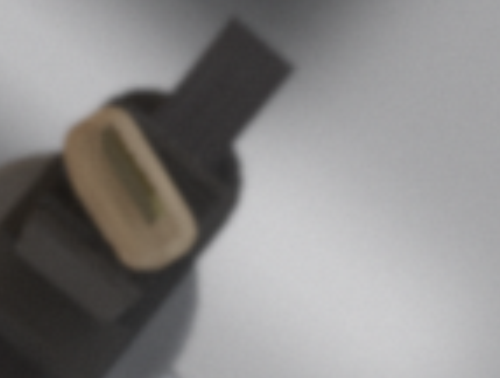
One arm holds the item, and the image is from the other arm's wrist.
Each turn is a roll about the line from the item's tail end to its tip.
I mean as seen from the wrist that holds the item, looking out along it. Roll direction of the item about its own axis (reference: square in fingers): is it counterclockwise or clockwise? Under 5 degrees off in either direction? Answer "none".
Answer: Counterclockwise
